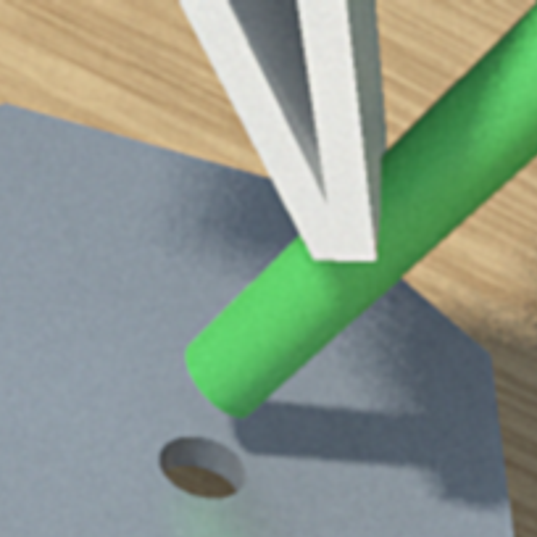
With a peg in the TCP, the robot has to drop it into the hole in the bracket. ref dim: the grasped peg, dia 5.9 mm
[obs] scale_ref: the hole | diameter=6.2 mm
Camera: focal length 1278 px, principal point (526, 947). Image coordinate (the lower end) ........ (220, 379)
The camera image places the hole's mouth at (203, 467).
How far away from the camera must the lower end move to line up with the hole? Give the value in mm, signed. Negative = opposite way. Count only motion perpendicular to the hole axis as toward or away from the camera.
-4.2
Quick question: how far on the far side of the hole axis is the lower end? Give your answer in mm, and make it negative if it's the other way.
4.2
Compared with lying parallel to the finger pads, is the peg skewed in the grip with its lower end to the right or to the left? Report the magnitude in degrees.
Left, 49°
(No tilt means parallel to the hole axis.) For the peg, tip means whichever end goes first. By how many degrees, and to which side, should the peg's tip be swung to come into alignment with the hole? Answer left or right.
30 degrees, right
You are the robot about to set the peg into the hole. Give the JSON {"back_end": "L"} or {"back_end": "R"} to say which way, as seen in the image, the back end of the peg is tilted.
{"back_end": "R"}
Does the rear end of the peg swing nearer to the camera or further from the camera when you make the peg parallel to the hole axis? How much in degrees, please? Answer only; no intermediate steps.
0°
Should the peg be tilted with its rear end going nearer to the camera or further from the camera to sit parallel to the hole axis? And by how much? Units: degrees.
0°
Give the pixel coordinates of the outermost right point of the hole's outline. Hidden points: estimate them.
(246, 478)
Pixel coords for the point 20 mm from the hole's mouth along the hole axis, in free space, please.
(246, 203)
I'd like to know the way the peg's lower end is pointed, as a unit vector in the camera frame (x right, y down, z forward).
[-0.76, 0.34, 0.56]
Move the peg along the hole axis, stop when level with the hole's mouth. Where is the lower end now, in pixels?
(212, 428)
